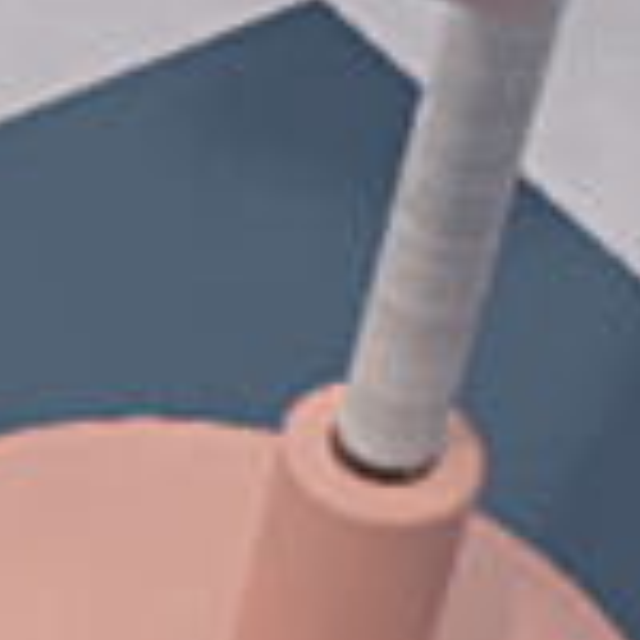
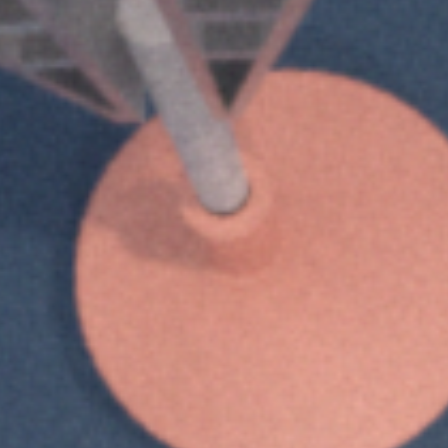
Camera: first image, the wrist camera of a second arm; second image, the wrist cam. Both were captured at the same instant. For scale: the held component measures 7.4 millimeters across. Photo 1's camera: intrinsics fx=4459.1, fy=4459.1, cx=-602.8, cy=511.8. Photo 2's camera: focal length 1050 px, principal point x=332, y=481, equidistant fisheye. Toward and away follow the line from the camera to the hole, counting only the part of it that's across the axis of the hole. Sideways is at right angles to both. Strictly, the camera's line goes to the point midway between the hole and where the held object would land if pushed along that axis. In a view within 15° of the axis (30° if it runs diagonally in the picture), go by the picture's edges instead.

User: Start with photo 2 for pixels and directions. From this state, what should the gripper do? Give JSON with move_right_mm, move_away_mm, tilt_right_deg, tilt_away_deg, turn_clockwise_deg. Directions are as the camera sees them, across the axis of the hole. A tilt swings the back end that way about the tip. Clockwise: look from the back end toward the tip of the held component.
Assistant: {"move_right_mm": 0.0, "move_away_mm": -0.1, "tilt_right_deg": 0, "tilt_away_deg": 0, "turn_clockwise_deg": 0}
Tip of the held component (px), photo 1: x=387, y=436
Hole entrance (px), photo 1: x=383, y=447
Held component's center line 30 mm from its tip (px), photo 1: x=474, y=121
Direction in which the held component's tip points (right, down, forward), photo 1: [-0.03, 0.69, 0.72]
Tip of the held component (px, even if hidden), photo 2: x=223, y=188
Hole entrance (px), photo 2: x=223, y=191
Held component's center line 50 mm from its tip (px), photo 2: x=172, y=54
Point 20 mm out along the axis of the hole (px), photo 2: x=208, y=149
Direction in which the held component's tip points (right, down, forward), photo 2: [0.00, 0.00, 1.00]
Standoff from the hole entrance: 1.1 mm
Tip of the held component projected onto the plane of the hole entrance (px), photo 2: x=223, y=191
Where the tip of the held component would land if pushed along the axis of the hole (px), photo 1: x=384, y=448
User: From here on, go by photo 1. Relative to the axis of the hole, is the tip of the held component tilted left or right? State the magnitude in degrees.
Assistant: 0°
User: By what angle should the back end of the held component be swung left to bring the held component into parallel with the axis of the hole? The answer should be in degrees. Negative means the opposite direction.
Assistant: 0
